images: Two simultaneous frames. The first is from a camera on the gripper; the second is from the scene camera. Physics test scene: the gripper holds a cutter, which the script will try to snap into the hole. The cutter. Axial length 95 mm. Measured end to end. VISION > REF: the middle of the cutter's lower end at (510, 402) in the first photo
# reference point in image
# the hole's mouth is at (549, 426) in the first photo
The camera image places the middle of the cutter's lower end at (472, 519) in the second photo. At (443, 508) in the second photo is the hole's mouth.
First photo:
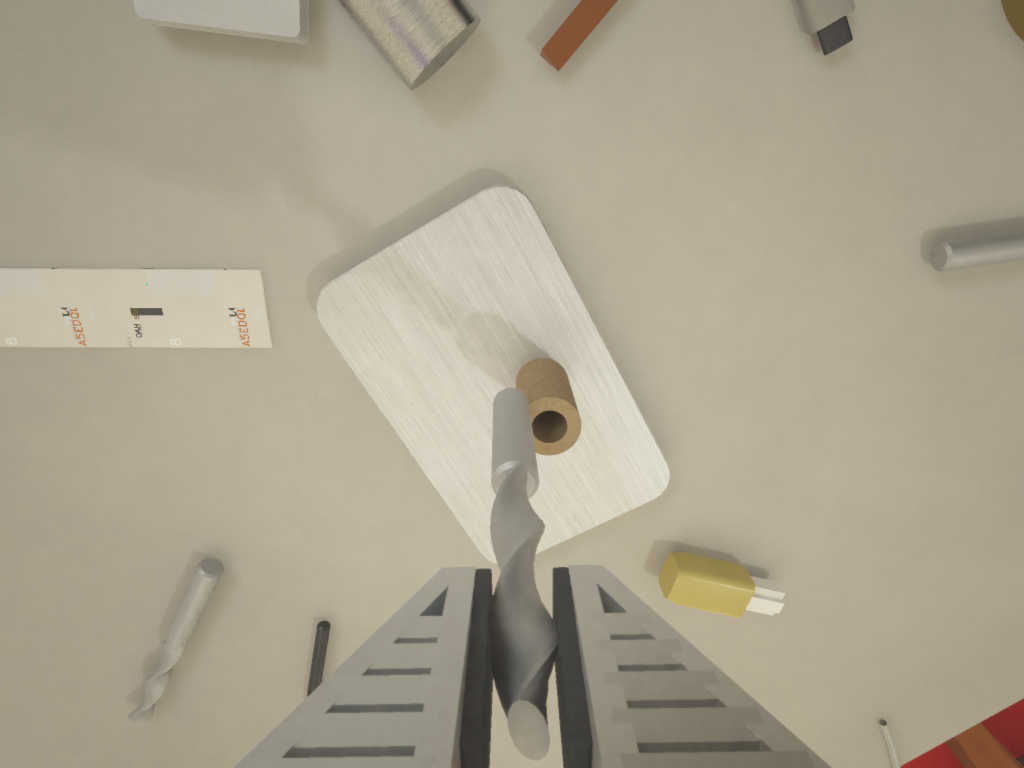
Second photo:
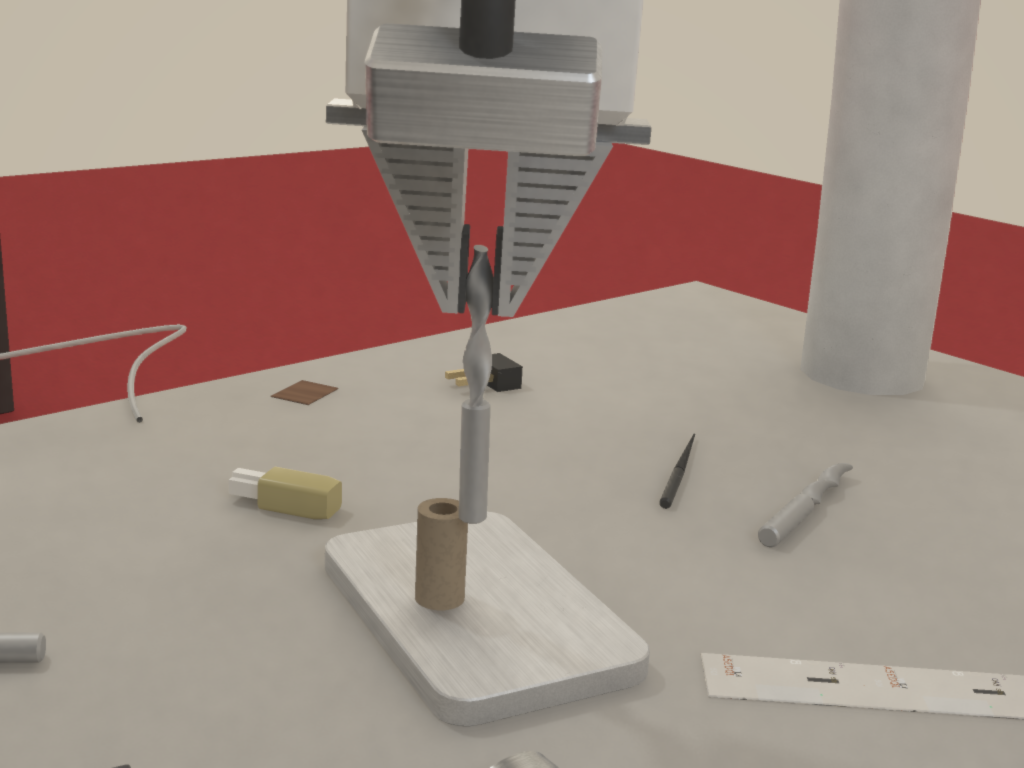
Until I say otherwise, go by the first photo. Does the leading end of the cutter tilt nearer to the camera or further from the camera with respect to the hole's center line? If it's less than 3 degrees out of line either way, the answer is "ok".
ok
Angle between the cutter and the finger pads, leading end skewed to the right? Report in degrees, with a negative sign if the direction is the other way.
-1.5
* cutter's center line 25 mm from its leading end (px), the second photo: (474, 451)
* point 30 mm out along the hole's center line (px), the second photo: (446, 428)
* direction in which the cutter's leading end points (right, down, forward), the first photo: [-0.02, -0.35, 0.94]
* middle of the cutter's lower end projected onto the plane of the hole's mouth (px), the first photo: (510, 402)
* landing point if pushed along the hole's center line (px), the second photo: (472, 519)
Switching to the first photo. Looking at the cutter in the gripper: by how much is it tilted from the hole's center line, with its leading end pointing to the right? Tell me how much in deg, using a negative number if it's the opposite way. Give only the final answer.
-0.9
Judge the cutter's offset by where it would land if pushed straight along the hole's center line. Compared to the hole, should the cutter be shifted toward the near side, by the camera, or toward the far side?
Toward the far side, 8.4 mm.
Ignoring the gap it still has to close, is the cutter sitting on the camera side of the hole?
Yes
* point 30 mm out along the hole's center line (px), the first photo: (559, 482)
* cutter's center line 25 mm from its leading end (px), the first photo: (513, 444)
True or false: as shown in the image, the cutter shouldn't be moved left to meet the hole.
True
